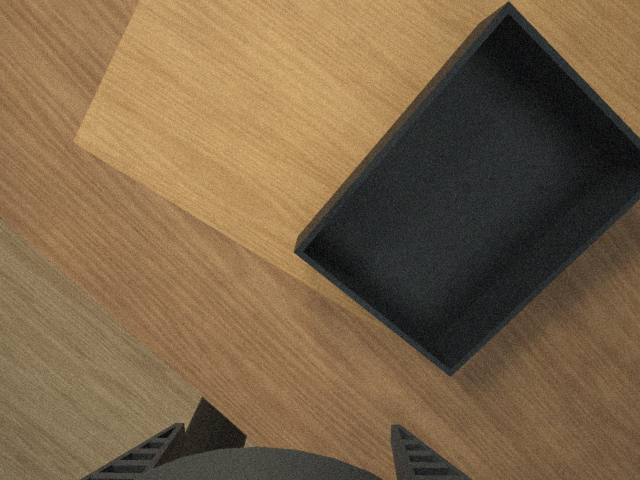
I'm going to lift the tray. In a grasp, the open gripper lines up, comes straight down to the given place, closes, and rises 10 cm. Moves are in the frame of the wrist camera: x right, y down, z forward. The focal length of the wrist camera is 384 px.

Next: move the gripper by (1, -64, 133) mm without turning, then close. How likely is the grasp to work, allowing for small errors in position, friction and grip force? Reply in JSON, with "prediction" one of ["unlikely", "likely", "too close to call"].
{"prediction": "likely"}

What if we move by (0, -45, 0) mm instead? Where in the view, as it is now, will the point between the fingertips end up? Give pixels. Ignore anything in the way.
(287, 291)

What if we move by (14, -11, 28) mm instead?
(327, 369)
